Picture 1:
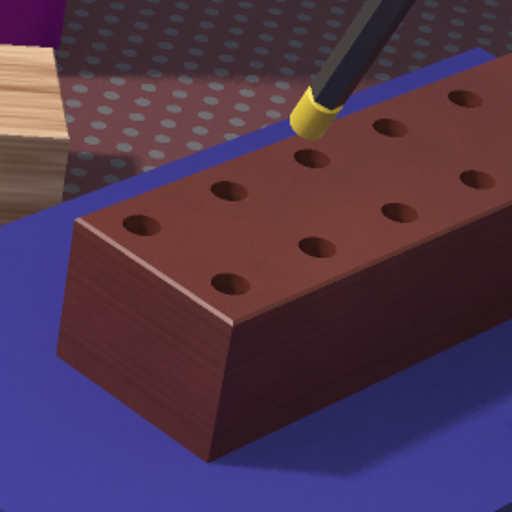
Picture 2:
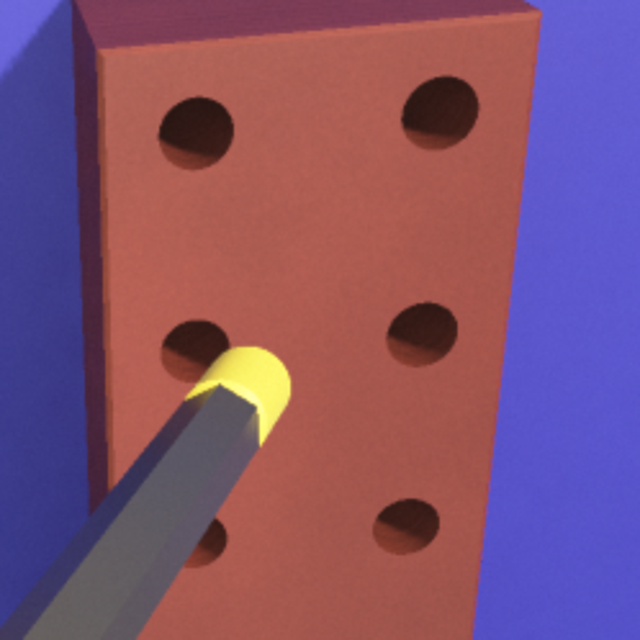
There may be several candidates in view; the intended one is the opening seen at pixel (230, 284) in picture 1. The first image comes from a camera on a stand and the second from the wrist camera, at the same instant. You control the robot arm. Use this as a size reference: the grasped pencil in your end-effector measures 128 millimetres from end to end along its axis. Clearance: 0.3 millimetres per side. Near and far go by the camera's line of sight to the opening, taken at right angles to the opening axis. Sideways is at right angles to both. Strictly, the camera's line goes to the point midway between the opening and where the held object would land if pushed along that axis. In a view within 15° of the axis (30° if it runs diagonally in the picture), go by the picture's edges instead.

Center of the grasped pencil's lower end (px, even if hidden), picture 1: (305, 126)
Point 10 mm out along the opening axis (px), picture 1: (236, 249)
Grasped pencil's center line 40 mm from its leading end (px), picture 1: (375, 23)
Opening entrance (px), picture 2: (196, 134)
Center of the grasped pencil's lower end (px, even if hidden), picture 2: (251, 382)
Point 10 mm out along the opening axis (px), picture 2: (208, 156)
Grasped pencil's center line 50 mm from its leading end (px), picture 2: (105, 584)
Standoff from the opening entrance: 38.6 mm
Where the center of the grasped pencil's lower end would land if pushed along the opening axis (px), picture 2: (197, 260)
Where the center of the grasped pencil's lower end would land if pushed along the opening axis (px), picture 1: (279, 262)
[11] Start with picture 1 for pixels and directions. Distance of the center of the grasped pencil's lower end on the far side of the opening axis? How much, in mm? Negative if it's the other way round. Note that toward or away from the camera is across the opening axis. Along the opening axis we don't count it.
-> 14.0
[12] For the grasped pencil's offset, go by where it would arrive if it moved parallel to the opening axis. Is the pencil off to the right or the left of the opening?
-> It's off to the right.
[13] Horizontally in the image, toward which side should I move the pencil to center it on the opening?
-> The left.
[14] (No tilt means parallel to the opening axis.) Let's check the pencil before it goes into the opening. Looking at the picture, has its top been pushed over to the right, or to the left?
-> Right
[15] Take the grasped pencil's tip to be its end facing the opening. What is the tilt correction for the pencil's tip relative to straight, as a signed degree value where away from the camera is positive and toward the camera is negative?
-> -20°
